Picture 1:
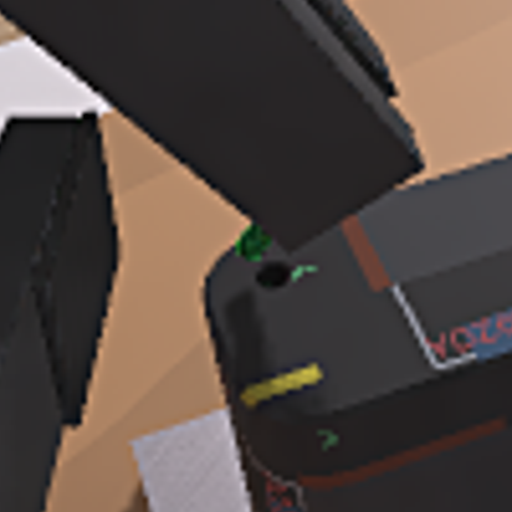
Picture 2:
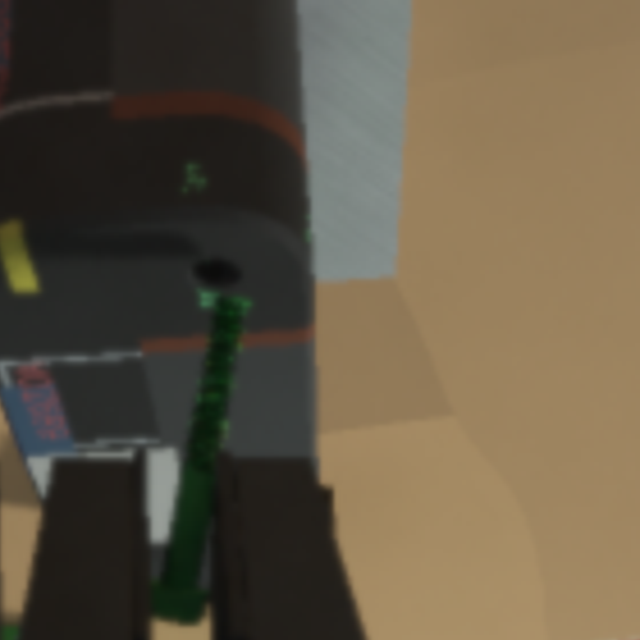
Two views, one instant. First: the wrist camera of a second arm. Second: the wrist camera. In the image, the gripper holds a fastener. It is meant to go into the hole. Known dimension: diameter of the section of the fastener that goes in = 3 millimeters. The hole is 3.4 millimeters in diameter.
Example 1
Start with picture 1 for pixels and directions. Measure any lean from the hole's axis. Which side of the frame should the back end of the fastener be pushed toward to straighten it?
Left

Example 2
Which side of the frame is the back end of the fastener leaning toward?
Right

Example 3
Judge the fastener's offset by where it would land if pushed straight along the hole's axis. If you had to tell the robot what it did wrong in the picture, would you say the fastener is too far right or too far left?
I'd say it's too far left.

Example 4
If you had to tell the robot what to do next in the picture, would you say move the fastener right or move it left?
I'd say move it right.

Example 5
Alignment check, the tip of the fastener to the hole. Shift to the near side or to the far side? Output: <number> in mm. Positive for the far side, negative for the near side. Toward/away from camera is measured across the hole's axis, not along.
-1.0

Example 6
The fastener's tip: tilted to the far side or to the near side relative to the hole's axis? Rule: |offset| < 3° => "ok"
Far side

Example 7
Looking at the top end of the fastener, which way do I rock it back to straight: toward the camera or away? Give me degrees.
Away from the camera, 11°
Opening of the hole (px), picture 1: (272, 274)
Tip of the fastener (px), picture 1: (248, 250)
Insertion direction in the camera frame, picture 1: [0.06, 0.74, 0.67]
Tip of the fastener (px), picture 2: (231, 297)
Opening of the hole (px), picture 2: (214, 274)
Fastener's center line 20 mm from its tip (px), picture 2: (182, 566)
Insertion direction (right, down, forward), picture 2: [0.00, -0.91, 0.42]
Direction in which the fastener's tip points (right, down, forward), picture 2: [0.17, -0.98, -0.13]
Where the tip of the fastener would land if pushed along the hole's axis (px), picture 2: (229, 259)
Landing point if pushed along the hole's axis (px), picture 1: (252, 271)

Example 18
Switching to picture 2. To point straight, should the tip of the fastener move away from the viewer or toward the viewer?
away
